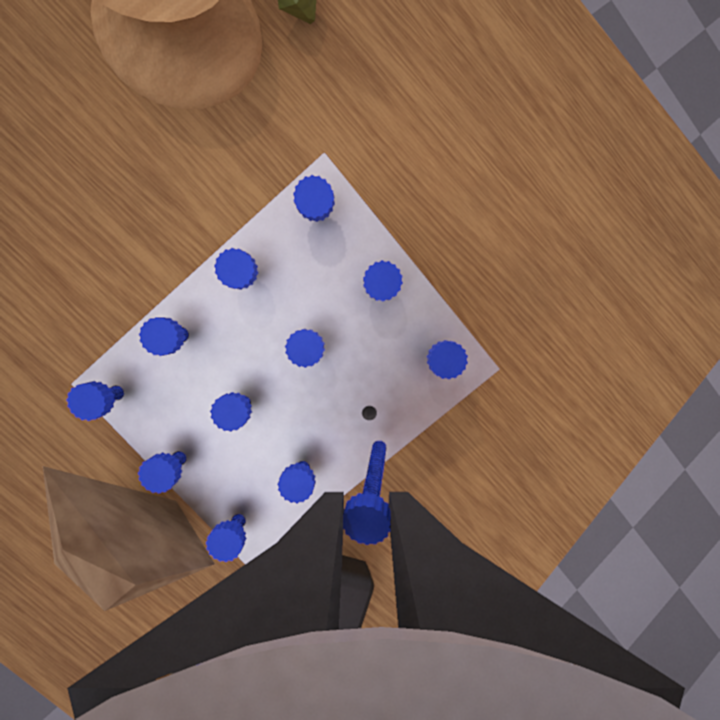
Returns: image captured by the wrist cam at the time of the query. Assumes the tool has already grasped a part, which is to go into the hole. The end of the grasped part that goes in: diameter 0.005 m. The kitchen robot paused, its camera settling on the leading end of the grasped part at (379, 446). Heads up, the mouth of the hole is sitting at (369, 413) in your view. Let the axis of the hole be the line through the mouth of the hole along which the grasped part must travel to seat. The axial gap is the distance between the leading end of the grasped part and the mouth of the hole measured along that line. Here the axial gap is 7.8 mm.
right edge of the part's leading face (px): (386, 446)
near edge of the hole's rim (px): (368, 405)
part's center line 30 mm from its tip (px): (368, 512)
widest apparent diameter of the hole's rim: 16 px
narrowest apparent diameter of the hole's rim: 15 px
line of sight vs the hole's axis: 16°
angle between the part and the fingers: 11°
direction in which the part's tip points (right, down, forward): [0.15, -0.32, 0.94]
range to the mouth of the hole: 12.3 cm
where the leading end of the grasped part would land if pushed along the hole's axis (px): (378, 438)
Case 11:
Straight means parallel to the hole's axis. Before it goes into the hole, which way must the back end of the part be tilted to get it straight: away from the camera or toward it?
The back end must be tilted 11° toward the camera.
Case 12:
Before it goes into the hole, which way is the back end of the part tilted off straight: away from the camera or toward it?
The back end is tilted 11° away from the camera.
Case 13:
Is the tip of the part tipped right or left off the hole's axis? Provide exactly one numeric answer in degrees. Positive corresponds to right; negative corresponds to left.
10
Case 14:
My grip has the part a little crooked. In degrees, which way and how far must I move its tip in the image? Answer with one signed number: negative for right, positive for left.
10°
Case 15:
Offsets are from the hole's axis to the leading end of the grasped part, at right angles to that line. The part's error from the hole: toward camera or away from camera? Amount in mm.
Away from camera, 9.5 mm.
